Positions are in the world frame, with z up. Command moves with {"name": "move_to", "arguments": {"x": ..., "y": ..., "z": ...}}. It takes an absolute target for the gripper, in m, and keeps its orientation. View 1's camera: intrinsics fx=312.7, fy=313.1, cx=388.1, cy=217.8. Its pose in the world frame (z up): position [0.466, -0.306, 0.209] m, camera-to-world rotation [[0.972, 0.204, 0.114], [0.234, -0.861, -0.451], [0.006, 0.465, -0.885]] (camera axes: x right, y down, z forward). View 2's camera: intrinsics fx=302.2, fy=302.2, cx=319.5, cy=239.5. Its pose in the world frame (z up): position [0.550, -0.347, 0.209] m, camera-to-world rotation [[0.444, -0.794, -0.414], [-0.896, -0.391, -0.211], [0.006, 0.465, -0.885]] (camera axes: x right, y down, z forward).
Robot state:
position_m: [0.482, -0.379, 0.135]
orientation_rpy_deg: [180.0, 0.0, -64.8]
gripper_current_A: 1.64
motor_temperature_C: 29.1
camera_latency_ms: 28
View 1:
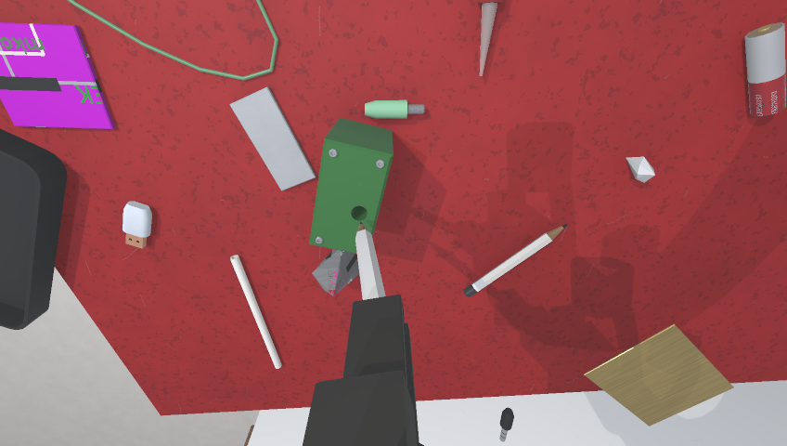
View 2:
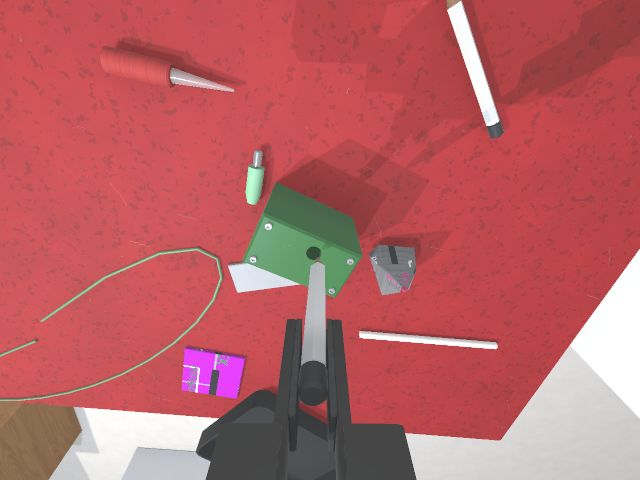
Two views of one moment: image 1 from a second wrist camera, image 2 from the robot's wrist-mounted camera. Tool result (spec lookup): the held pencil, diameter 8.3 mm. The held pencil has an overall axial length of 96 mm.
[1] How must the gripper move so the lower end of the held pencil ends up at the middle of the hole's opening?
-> {"name": "move_to", "arguments": {"x": 0.480, "y": -0.377, "z": 0.129}}
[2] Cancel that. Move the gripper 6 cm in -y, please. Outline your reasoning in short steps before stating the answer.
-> Now at [0.482, -0.379, 0.135]
Move by [0.000, -0.060, 0.000]
x: 0.482 + 0.000 = 0.482
y: -0.379 - 0.060 = -0.439
z: 0.135 + 0.000 = 0.135
So: {"name": "move_to", "arguments": {"x": 0.482, "y": -0.439, "z": 0.135}}
